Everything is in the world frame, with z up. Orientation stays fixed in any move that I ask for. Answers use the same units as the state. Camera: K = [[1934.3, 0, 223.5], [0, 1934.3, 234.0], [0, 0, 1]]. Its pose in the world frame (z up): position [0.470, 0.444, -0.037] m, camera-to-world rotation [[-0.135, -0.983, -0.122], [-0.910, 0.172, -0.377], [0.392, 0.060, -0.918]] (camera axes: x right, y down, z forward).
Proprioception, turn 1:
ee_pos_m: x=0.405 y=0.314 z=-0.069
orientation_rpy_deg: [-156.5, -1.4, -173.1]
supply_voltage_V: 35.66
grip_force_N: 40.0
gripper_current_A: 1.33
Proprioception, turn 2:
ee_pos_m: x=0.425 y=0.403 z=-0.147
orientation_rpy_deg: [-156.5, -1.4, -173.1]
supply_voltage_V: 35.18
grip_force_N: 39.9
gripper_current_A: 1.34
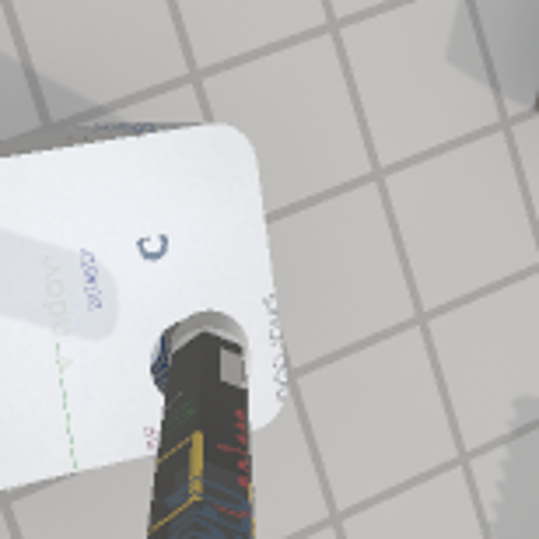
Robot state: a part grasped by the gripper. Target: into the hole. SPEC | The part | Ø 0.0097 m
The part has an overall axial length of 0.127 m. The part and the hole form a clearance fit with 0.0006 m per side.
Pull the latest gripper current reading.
1.34 A
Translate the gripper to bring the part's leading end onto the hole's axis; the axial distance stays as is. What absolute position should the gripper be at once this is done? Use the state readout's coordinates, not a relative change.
x=0.422 y=0.403 z=-0.147
